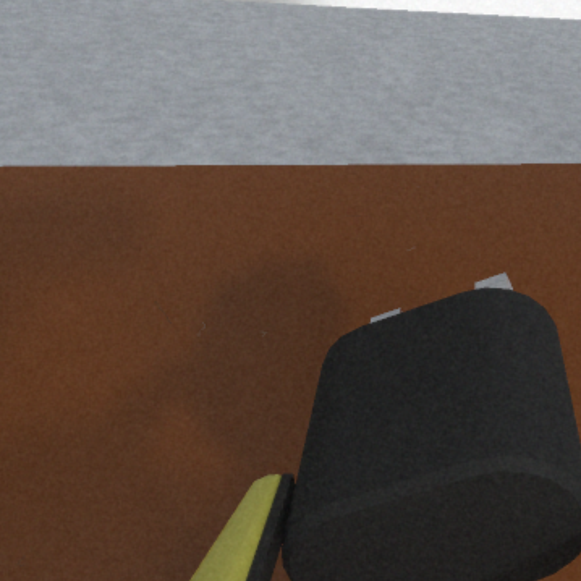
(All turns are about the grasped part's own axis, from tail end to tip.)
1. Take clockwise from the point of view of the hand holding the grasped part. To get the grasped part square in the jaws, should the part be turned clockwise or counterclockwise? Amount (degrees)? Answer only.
Clockwise, 19 degrees
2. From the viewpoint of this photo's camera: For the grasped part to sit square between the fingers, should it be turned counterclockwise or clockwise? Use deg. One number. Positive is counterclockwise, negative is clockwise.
-19
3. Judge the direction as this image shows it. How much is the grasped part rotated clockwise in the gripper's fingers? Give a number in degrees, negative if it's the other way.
-19
